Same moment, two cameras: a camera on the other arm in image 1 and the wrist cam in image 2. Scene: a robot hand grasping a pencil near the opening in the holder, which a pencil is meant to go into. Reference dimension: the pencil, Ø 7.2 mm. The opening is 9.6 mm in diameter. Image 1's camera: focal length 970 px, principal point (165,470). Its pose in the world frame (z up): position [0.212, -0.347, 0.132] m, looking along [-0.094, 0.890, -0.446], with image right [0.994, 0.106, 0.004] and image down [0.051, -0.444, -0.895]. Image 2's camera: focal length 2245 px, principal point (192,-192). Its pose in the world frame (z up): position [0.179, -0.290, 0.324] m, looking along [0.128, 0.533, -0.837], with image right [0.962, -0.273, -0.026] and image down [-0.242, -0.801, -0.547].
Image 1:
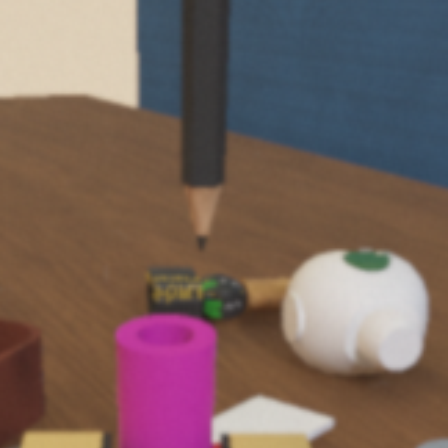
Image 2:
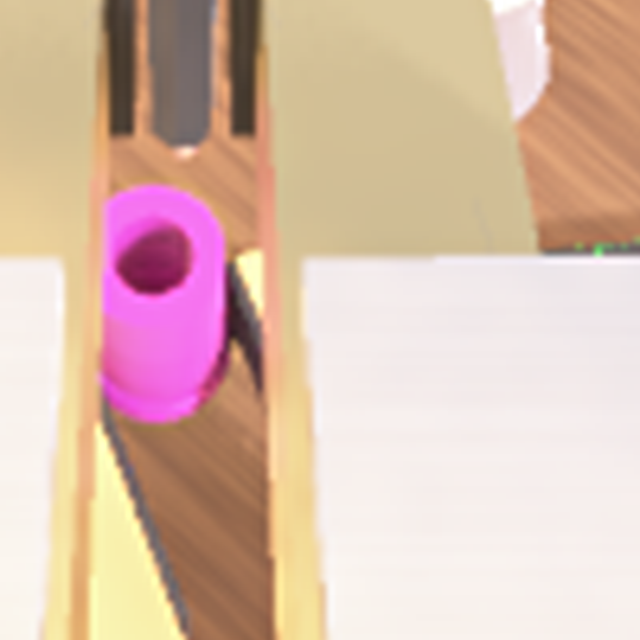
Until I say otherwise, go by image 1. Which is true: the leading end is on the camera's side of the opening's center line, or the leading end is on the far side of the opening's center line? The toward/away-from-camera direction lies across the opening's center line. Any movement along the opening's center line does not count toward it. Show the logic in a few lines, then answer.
Image 1: leading end at (201,249), opening at (165,334)
Image 2: leading end at (181,155), opening at (153,255)
Let g be the gap along the axis, d the offset away from image 1's camera, and s the offset to the right in image 1
s ≈ 5.8 mm
In image 1 it looks 13.9 mm out along the axis: 0.92 g + 0.4 d - 0.01 s = 13.9
In image 2 it looks 10.8 mm out along the axis: 0.29 g + 0.91 d + 0.3 s = 10.8
Solving: g = 12.6 mm, d = 5.9 mm
Final answer: Far side

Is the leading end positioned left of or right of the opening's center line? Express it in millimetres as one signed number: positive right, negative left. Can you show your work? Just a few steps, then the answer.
Leading end at (201,249), opening at (165,334)
Gap along the axis ≈ 12.6 mm
Pushed straight in, it lands at (200,320)
Its miss has a component of 34.1 px right
Scale that way ≈ 5.88 px/mm
Offset = 34.1 / 5.88 = 5.8 mm
Final answer: +5.8
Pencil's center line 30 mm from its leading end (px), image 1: (205,55)
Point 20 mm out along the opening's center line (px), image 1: (165,216)
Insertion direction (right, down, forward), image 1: [0.00, 0.85, 0.52]
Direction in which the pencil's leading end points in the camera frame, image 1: [0.00, 0.85, 0.53]
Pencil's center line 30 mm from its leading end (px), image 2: (182,56)
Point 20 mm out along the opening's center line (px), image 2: (150,200)
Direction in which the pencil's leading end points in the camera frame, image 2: [0.00, 0.47, 0.88]
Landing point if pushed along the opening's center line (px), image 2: (181,192)
